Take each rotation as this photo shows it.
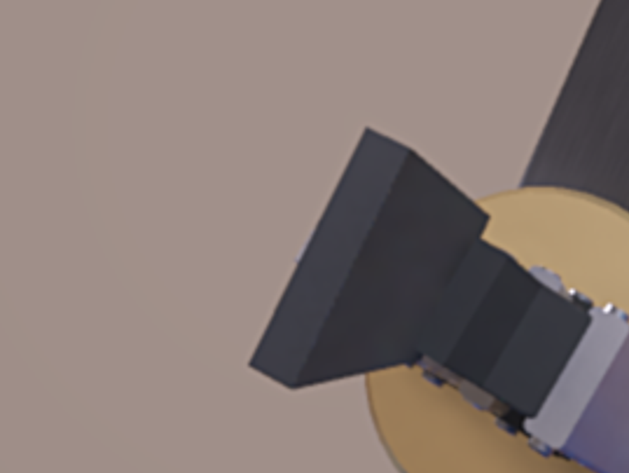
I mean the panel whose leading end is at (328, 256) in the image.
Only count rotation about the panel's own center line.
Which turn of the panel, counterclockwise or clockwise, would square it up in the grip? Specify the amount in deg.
clockwise, 3°
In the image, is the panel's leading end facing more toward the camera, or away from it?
toward
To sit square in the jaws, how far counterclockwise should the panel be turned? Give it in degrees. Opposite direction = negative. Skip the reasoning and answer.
-3
